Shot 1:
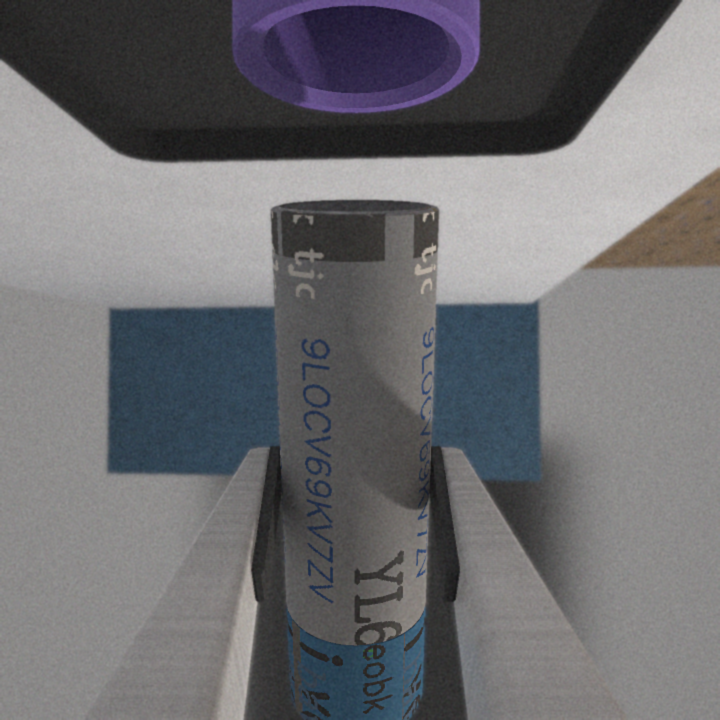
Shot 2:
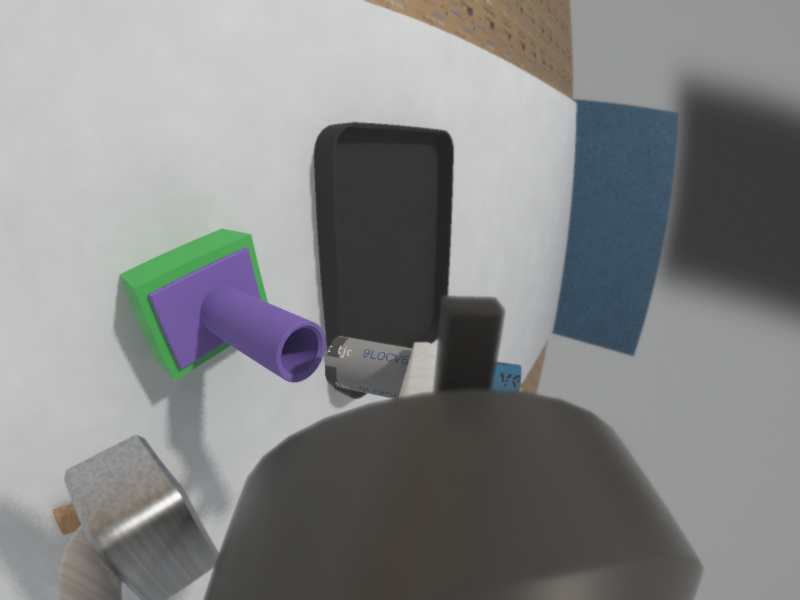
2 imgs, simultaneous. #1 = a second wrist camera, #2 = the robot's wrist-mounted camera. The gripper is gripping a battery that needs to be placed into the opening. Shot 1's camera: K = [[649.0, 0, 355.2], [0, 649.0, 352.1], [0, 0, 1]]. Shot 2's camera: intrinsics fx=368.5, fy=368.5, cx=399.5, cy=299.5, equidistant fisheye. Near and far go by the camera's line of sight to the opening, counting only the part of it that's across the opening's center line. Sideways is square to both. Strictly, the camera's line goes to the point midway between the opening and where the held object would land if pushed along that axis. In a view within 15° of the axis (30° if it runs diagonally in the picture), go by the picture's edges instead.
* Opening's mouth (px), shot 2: (302, 352)
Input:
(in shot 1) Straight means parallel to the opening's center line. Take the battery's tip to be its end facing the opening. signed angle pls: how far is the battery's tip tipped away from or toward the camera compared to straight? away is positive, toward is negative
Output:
-19°
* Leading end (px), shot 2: (335, 360)
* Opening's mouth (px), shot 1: (356, 65)
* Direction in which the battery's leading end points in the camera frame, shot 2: [-0.96, -0.13, 0.25]
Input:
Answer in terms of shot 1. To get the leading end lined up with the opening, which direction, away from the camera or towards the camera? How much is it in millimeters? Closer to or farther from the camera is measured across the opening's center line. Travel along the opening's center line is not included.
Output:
4.3 mm towards
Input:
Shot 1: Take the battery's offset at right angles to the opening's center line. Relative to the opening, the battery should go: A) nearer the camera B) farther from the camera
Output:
A
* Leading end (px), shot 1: (354, 204)
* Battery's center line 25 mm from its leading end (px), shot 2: (401, 373)
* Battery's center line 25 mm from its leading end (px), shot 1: (355, 417)
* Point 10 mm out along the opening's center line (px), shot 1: (356, 161)
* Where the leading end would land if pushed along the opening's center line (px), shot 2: (311, 348)
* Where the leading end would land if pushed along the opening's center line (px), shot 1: (354, 84)
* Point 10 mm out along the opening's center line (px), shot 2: (320, 361)
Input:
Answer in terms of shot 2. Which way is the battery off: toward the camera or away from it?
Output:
Away from the camera, 3.4 mm.
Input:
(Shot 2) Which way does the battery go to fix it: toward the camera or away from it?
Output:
Toward the camera, 3.4 mm.
